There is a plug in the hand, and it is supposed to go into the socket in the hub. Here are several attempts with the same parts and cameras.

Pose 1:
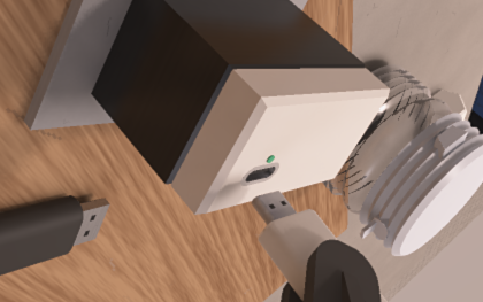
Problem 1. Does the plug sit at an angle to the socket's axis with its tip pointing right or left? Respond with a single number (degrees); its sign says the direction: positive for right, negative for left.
4.4

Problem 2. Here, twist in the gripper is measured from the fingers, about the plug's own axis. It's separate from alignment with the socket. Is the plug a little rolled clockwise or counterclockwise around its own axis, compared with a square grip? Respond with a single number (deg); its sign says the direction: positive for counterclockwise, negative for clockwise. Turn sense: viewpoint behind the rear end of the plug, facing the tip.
0.0

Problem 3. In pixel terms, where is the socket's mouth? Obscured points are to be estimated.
(260, 174)

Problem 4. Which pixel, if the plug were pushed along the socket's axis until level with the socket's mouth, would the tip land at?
(246, 176)

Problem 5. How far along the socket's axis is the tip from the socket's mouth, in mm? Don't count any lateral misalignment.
6.1 mm

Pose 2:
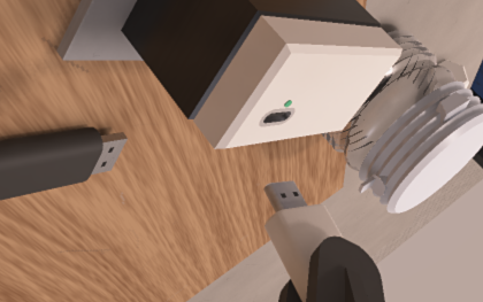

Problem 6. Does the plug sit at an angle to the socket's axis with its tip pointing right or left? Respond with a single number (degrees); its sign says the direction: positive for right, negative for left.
9.1

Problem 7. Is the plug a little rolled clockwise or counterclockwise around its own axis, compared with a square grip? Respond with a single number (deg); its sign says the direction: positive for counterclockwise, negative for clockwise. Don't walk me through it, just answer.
-0.4

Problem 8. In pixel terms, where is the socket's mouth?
(277, 117)

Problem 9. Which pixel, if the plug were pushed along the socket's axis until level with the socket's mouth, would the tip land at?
(235, 130)

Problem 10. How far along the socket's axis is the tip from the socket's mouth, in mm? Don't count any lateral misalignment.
15.7 mm

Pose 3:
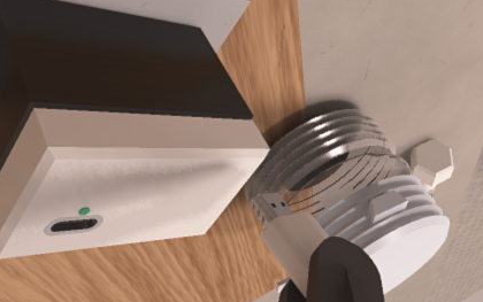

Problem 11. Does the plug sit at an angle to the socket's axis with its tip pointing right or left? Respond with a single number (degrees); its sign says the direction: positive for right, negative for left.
-8.4

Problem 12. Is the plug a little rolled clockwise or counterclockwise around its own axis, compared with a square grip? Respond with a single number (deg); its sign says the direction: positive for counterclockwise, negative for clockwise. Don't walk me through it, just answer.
-11.0

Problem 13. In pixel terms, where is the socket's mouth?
(74, 225)

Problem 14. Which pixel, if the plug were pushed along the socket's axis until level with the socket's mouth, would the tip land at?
(242, 156)

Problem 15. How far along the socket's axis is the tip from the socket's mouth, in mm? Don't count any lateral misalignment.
10.7 mm

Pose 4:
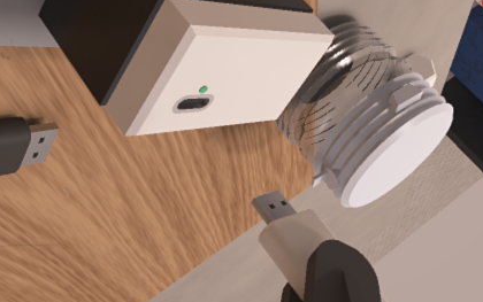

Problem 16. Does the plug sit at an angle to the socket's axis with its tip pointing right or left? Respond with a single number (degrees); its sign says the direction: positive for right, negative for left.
0.0

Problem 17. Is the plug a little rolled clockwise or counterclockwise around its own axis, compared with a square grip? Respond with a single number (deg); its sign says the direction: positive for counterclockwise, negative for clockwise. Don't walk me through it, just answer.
0.0

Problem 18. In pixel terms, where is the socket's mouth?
(193, 103)

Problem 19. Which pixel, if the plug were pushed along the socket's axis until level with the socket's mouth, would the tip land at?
(193, 103)

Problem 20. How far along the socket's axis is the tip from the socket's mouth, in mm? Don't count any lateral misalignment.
27.3 mm

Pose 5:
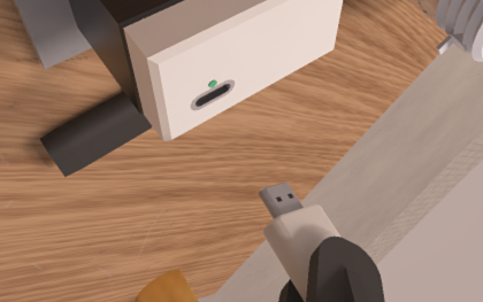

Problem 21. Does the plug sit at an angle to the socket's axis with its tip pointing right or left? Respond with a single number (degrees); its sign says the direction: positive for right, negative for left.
5.8

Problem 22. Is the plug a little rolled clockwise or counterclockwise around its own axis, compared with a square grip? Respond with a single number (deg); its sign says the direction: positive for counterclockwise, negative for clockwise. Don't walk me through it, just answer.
0.0

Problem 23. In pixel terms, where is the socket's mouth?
(212, 94)

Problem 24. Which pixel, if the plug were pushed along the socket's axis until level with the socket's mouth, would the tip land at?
(203, 100)

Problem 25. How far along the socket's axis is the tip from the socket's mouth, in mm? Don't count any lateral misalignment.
25.7 mm
